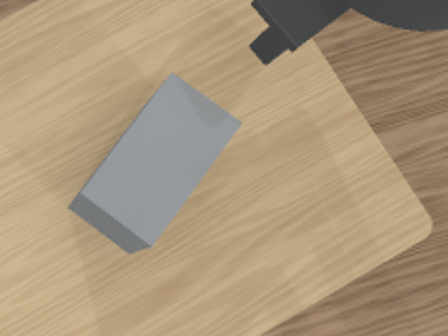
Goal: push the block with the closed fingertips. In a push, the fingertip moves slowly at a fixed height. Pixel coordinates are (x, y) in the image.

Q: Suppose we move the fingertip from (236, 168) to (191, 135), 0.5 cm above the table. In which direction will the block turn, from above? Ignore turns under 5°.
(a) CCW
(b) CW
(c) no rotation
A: a
